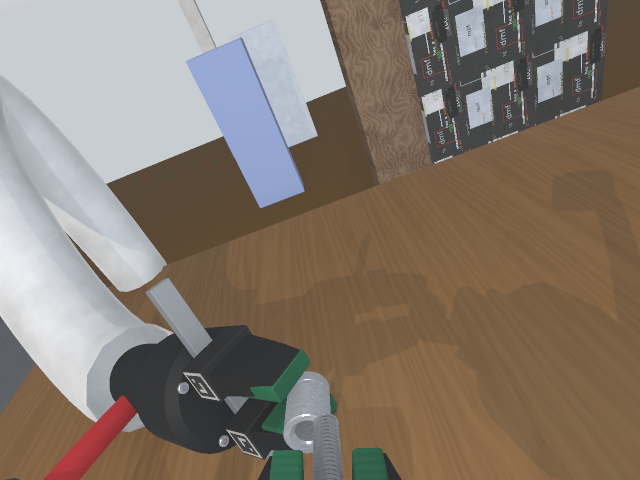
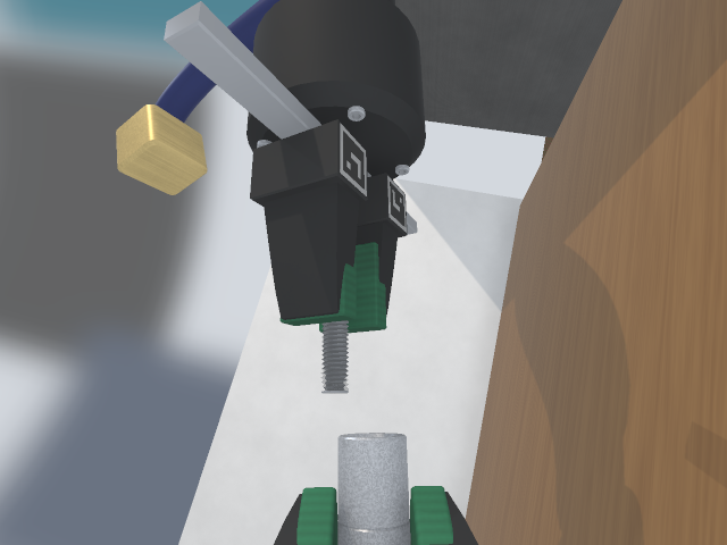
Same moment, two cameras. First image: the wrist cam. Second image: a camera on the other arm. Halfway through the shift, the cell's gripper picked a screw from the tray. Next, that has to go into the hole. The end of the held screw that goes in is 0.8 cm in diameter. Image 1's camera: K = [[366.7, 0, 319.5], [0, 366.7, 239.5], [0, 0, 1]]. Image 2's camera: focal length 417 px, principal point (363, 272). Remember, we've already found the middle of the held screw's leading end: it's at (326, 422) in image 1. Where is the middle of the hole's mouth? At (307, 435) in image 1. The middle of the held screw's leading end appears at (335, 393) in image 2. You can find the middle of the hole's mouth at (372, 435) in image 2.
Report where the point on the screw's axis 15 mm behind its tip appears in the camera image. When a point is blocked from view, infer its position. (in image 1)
(327, 465)

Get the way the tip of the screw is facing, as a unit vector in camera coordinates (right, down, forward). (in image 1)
[-0.01, -0.29, 0.96]

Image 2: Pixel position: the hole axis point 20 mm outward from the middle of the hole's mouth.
(370, 352)

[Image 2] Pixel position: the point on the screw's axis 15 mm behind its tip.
(335, 339)

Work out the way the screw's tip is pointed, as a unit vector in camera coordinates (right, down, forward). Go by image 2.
[0.01, 0.96, -0.30]

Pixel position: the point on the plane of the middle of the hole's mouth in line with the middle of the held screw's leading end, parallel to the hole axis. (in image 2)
(334, 432)

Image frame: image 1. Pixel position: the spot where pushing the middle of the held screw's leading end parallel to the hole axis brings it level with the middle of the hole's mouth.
(325, 399)

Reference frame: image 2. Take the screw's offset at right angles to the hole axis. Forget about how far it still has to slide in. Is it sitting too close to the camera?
No

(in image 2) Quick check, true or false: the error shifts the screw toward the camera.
False
